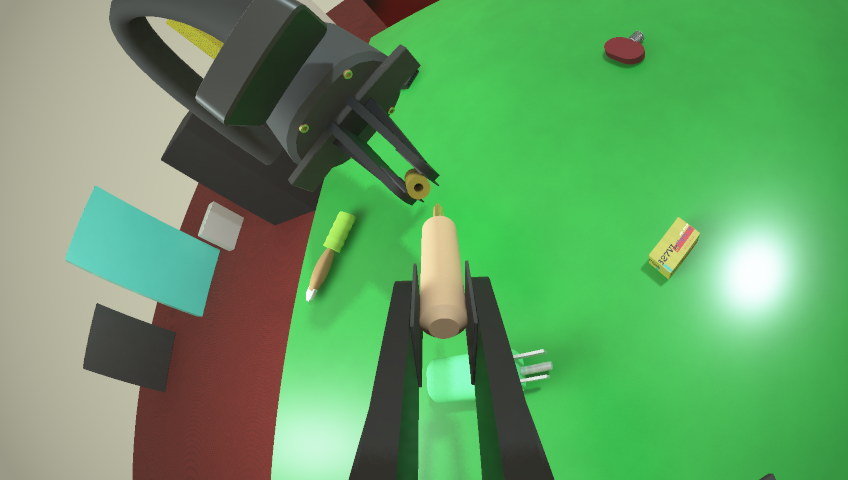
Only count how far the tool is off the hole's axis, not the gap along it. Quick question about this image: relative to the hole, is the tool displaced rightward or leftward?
It's displaced rightward.
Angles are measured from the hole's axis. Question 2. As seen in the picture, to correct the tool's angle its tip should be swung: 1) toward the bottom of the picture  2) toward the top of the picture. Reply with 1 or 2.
1
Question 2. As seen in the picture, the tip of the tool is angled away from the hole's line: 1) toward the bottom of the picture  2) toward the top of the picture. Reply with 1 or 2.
2
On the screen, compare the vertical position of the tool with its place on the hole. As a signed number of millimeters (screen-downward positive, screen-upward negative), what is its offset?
+1 mm
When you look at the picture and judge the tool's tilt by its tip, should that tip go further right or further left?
The tip should go further left.
